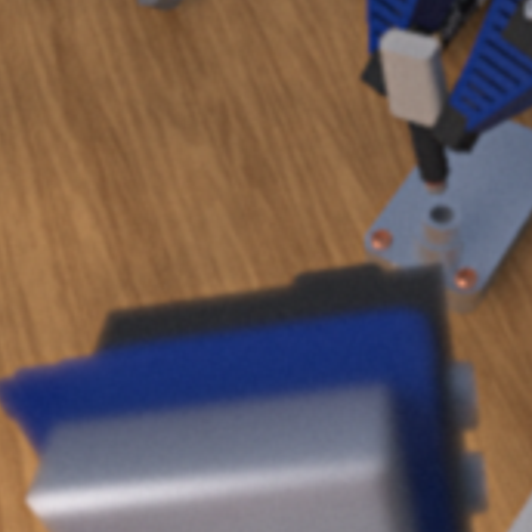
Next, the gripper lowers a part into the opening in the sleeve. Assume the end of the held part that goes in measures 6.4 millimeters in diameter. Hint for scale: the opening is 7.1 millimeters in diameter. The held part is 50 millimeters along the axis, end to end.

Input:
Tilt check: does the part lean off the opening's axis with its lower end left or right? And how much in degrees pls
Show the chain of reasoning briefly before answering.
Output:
Lower end at (437, 186)
30 mm back along its center line: (421, 107)
If it were straight, that would be at (446, 101)
The difference has a component of 24.6 px left
At about 3.95 px/mm, that's 24.6 / 3.95 = 6.2 mm
Its top leans asin(6.2 / 30) = 12° that way, so its lower end points right
Answer: Right, 12°

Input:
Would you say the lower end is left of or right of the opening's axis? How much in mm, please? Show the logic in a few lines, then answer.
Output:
Lower end at (437, 186), opening at (441, 214)
Gap along the axis ≈ 10.1 mm
Pushed straight in, it lands at (434, 211)
Its miss has a component of 7.3 px left
Scale that way ≈ 3.41 px/mm
Offset = 7.3 / 3.41 = 2.1 mm
Answer: Left, 2.1 mm

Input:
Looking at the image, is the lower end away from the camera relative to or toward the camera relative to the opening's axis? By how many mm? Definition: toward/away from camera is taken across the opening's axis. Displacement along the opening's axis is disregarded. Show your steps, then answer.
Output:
Lower end at (437, 186), opening at (441, 214)
Gap along the axis ≈ 10.1 mm
Pushed straight in, it lands at (434, 211)
Its miss has a component of 2.4 px away from the camera
Scale that way ≈ 2.66 px/mm
Offset = 2.4 / 2.66 = 0.9 mm
Answer: Away, 0.9 mm

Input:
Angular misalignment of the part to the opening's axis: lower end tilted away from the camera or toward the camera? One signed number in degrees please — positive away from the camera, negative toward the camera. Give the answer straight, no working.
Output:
4

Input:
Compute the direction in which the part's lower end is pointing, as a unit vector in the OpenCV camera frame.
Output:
[0.22, 0.36, 0.91]

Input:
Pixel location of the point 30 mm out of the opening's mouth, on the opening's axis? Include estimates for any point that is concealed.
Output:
(451, 135)

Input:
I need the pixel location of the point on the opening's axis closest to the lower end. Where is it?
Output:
(444, 189)
